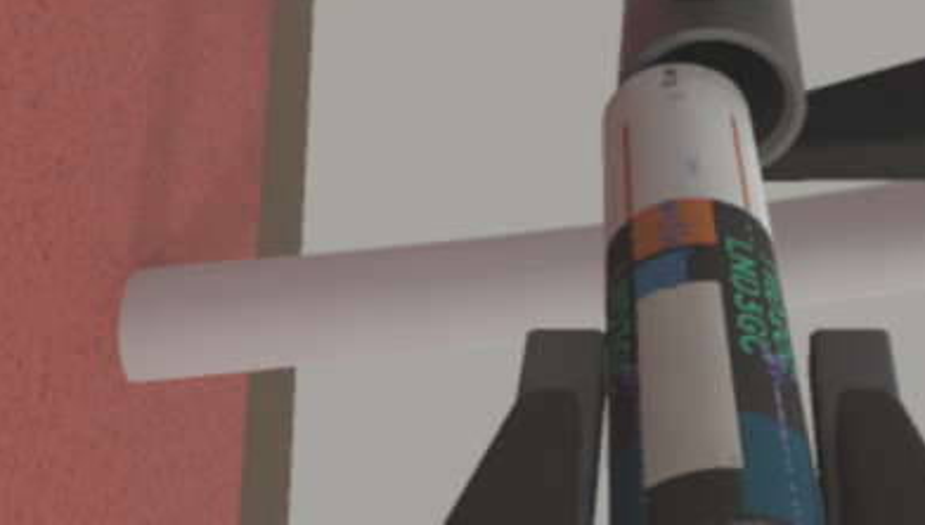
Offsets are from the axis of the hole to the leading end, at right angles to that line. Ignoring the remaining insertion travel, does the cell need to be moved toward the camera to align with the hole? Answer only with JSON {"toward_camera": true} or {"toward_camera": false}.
{"toward_camera": true}
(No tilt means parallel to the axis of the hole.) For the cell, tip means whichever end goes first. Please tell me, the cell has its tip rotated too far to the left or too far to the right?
Too far to the left.
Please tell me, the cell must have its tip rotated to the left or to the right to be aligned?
To the right.
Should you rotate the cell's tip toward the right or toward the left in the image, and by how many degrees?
Toward the right, 3.9°
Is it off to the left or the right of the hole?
left
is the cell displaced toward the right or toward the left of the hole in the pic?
toward the left
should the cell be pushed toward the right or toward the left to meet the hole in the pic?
toward the right
